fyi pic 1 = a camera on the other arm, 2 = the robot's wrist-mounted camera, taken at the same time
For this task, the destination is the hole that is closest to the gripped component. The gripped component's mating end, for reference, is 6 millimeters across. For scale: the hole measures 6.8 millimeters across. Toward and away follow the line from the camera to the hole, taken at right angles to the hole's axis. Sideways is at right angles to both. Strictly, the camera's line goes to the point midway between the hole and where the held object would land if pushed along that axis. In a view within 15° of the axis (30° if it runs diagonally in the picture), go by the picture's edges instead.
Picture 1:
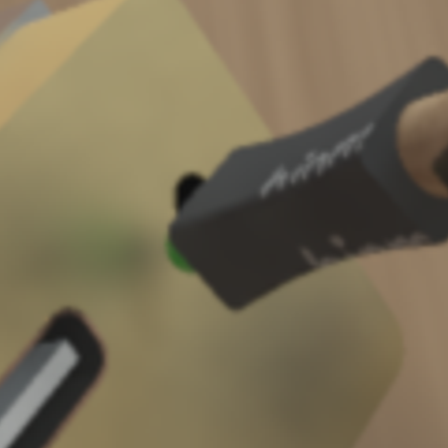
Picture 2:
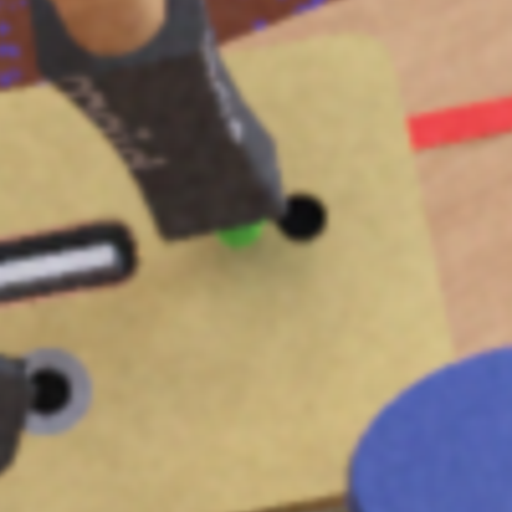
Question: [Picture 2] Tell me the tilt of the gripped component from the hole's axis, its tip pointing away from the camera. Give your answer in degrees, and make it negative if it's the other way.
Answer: -11
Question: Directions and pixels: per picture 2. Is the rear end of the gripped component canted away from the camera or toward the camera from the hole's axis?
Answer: Away
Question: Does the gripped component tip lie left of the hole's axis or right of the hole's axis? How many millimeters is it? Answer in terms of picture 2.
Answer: 7.5 mm left
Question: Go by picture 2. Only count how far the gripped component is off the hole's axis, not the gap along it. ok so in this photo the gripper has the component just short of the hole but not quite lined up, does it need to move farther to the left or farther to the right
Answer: farther to the right
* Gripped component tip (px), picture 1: [187, 247]
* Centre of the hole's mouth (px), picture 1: [195, 201]
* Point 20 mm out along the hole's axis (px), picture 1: [320, 177]
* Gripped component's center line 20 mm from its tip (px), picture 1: [289, 206]
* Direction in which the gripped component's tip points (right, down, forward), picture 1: [-0.47, 0.39, 0.79]
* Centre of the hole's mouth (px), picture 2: [301, 217]
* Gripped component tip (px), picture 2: [239, 226]
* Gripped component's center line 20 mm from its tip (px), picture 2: [192, 144]
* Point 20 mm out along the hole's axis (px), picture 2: [280, 164]
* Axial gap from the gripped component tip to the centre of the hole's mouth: 3.7 mm
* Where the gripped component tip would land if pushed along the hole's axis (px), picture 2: [244, 235]
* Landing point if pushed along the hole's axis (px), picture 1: [165, 251]
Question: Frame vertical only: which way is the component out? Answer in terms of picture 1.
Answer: Toward the bottom
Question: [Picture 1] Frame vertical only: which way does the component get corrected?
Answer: Toward the top
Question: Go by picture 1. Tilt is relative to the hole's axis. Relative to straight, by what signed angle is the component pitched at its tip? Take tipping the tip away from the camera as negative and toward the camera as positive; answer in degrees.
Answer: -9°
